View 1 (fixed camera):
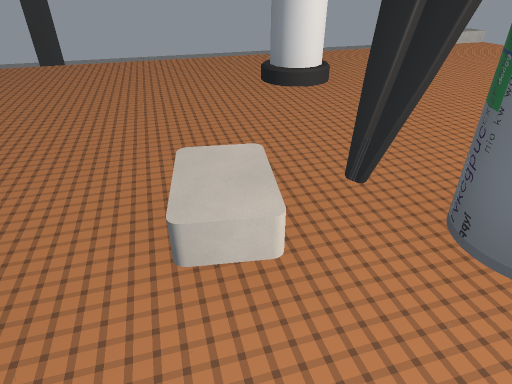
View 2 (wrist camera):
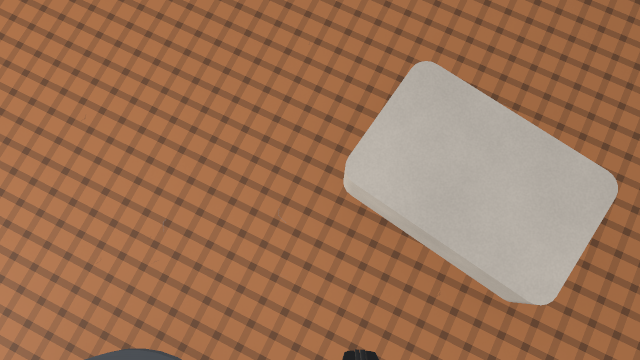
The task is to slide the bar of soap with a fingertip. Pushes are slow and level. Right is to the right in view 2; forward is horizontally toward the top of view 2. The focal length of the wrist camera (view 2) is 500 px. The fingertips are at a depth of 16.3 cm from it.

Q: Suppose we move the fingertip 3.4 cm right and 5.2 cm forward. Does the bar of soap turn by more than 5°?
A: No.

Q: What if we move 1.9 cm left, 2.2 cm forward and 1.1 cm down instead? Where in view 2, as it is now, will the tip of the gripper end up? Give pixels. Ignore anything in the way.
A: [303, 289]

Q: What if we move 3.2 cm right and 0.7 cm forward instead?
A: [455, 335]

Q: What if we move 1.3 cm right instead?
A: [398, 358]

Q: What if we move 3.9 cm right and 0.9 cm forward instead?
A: [478, 331]
